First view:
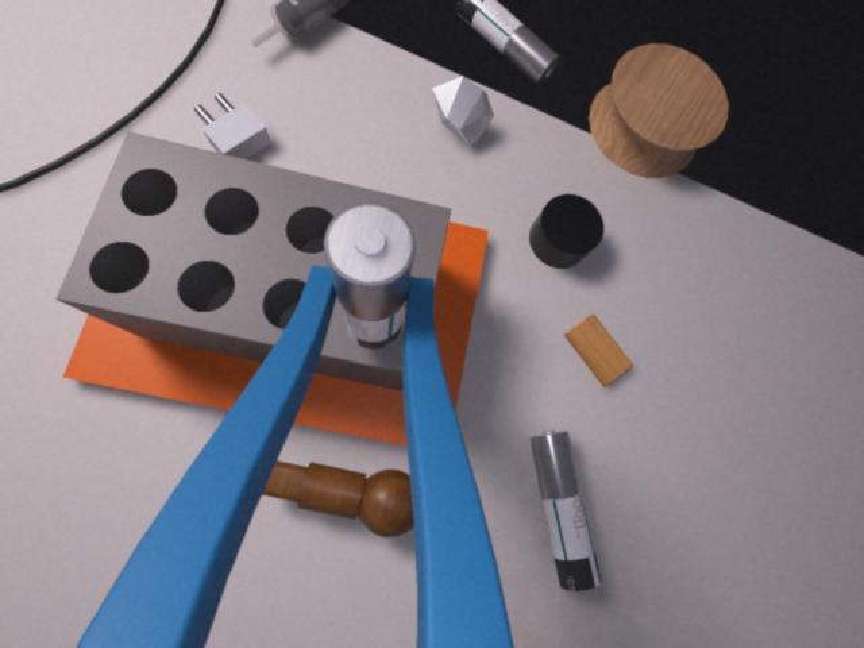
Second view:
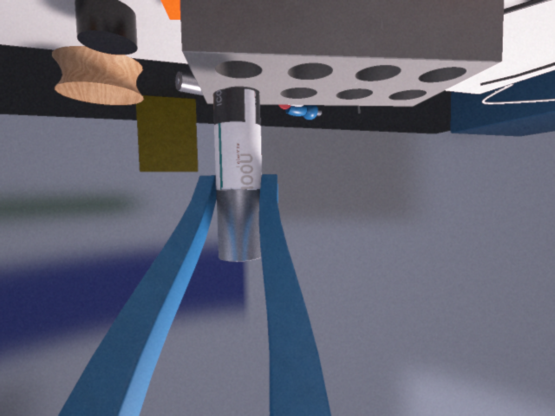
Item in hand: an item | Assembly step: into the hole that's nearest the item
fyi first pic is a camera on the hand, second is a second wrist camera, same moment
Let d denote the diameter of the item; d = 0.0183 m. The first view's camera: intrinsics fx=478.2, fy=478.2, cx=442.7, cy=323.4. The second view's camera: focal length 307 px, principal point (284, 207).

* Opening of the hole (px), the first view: (372, 322)
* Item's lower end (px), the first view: (374, 322)
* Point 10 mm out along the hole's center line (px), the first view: (372, 314)
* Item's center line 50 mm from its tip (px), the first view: (371, 269)
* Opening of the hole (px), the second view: (239, 70)
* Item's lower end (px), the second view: (236, 94)
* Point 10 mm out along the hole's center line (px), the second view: (239, 95)
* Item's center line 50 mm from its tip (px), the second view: (240, 220)
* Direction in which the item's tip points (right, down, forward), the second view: [-0.02, -1.00, -0.07]
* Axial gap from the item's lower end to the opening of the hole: 10.4 mm
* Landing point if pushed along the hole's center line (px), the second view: (235, 67)
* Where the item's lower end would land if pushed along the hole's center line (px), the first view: (374, 329)
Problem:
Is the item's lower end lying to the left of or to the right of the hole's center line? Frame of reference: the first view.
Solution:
Right
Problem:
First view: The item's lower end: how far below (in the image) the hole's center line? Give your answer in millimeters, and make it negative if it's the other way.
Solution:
2.7
